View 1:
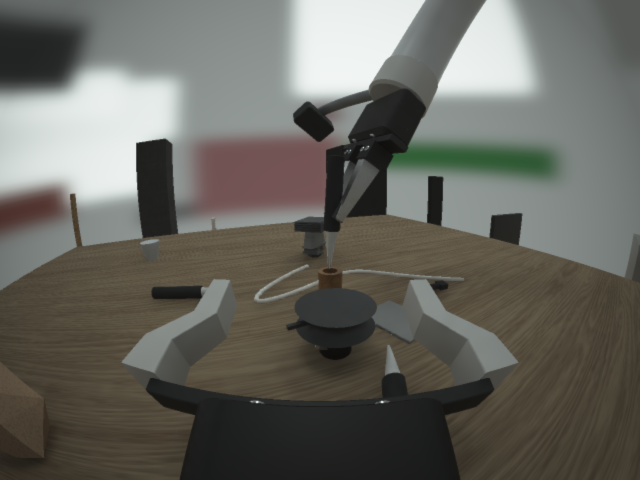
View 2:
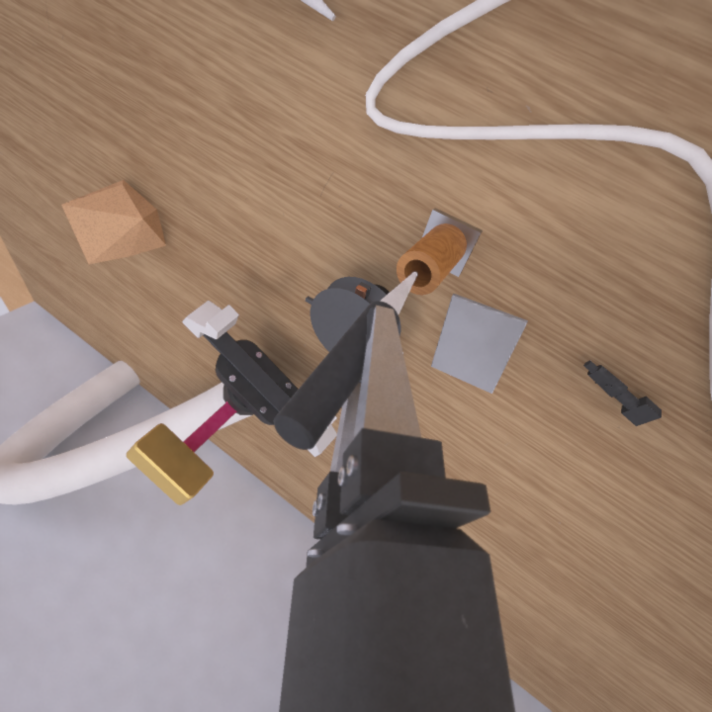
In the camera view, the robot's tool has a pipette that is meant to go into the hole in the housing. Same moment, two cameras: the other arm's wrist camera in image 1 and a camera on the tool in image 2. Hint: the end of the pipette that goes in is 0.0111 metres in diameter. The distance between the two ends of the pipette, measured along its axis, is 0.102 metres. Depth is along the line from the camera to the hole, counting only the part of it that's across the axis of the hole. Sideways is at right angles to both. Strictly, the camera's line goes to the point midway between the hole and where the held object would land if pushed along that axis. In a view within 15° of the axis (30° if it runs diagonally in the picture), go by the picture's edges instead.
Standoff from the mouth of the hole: 2 mm
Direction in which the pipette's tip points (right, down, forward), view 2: [0.47, -0.62, 0.63]
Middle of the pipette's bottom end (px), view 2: (415, 274)
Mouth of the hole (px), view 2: (417, 273)
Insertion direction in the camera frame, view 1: [0.02, 0.97, 0.23]
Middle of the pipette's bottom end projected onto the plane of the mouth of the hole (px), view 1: (329, 270)

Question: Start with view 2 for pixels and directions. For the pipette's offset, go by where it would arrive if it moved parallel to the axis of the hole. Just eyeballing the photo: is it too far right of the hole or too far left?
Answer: It's too far left.

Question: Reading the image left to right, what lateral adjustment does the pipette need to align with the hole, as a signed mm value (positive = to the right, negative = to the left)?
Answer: +1 mm
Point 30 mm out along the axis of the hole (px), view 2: (388, 303)
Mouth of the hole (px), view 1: (330, 270)

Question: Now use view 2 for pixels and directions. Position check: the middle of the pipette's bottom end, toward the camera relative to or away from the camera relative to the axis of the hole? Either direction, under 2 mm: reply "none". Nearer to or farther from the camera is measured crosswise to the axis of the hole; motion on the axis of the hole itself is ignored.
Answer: none
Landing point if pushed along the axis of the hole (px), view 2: (417, 272)
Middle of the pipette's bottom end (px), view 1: (329, 268)
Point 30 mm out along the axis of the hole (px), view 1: (329, 239)

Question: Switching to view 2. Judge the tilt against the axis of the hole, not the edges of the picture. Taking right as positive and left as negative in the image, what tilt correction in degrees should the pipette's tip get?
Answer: 4°

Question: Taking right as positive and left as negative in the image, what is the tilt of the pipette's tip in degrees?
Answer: -4°
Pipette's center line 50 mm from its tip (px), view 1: (332, 214)
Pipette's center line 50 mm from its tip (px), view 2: (368, 335)

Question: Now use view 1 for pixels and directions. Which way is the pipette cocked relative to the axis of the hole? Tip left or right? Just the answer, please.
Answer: Left

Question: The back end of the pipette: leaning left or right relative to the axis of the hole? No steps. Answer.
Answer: Right
